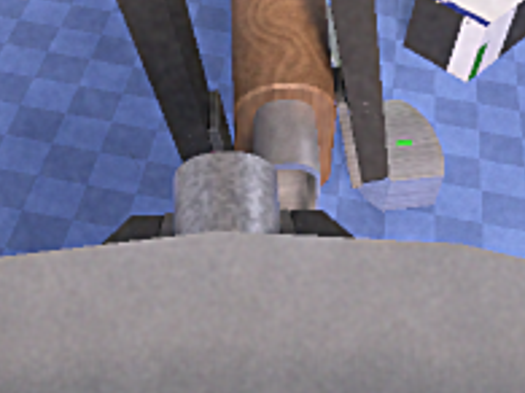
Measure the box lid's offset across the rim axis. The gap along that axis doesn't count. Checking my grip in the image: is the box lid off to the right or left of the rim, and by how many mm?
Left, 9.8 mm
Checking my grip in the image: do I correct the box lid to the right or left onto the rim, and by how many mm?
Right, 9.8 mm
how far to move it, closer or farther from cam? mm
farther, 13.2 mm
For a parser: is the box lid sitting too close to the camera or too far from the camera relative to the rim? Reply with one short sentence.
It is too close to the camera.
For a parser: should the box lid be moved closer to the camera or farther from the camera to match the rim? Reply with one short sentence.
It should be moved farther from the camera.
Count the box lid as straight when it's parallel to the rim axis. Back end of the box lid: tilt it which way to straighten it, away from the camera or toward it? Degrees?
Toward the camera, 2°
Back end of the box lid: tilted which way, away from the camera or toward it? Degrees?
Away from the camera, 2°
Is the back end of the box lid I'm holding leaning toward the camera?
No.
